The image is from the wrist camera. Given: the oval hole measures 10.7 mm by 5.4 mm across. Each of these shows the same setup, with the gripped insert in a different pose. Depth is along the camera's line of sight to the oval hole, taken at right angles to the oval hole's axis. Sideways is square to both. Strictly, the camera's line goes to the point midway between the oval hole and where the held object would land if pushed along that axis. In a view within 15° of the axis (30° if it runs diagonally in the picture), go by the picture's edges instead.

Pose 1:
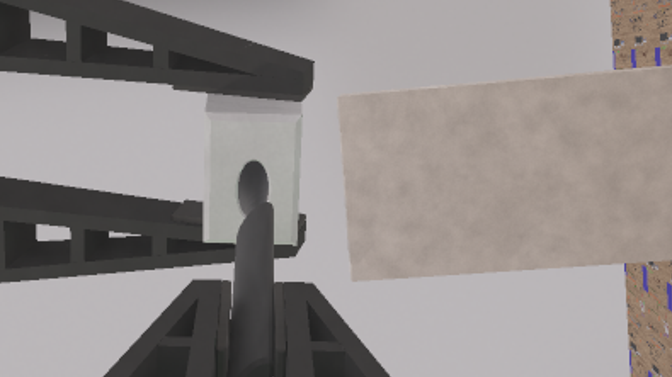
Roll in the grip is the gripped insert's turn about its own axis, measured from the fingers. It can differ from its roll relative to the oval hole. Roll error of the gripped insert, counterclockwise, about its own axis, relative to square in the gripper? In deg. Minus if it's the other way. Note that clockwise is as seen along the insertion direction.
-31.7

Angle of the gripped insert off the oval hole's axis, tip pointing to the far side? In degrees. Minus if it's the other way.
0.0

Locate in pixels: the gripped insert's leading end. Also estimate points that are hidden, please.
(254, 223)

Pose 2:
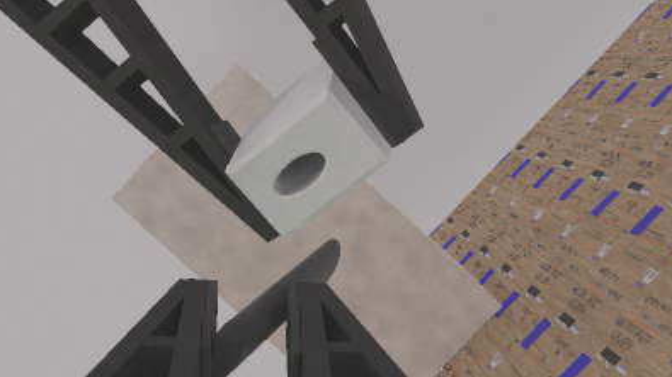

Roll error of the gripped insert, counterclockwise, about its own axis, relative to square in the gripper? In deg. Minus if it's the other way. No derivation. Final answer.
-23.2

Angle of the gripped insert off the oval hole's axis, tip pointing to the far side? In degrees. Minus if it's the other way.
+7.9

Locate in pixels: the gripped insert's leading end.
(325, 263)

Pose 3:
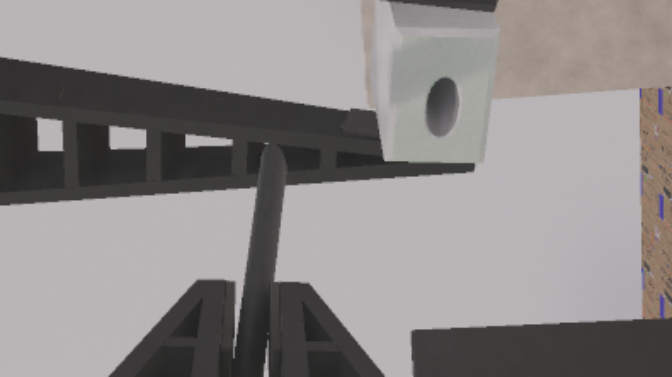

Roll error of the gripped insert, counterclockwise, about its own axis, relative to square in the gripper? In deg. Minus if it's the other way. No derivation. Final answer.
+6.1

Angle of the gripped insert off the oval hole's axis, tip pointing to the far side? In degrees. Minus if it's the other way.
-10.9

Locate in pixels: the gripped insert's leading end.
(274, 164)

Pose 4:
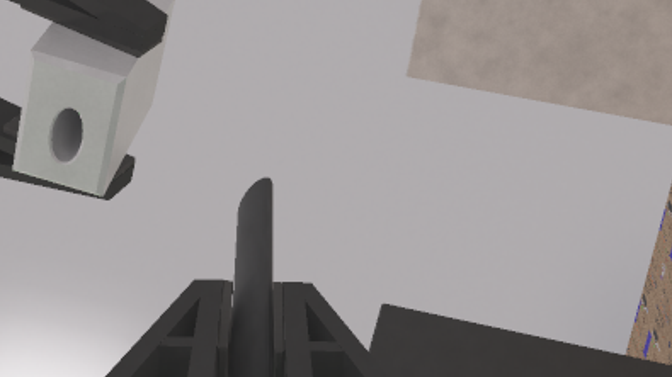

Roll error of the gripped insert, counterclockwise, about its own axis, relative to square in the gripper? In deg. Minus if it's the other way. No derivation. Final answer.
-27.7

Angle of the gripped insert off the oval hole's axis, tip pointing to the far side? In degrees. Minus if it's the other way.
+5.5

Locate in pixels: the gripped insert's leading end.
(255, 198)

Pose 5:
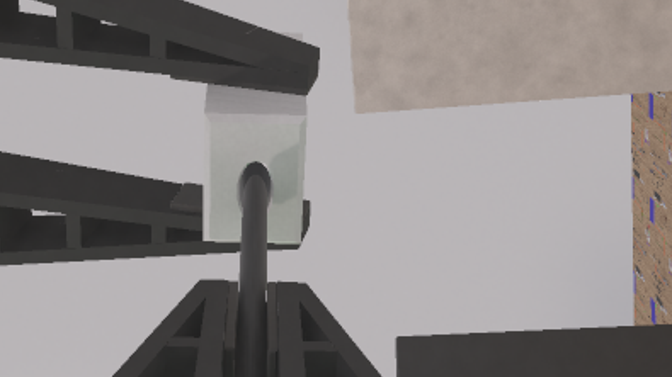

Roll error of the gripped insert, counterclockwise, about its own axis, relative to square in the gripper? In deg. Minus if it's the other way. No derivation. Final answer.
0.0

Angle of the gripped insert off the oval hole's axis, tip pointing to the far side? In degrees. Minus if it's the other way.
0.0

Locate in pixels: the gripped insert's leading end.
(255, 198)

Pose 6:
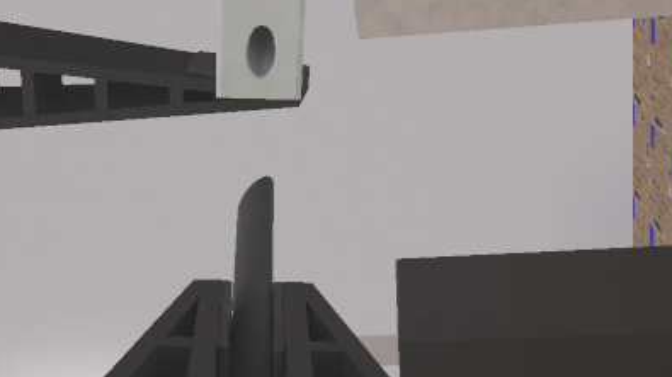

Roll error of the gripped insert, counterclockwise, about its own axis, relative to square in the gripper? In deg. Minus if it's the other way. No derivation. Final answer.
-29.3

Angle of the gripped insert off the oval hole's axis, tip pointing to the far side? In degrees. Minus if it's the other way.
+2.6

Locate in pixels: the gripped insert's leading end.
(255, 196)

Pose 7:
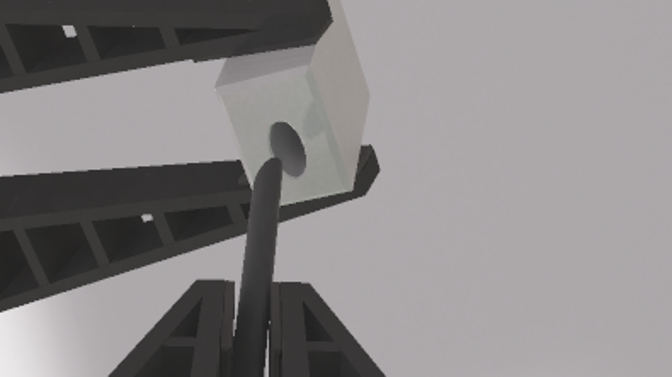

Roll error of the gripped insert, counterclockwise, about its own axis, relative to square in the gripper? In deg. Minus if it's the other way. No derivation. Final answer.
-18.0

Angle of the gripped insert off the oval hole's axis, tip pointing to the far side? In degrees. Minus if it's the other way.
-3.3

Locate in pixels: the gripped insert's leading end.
(267, 178)
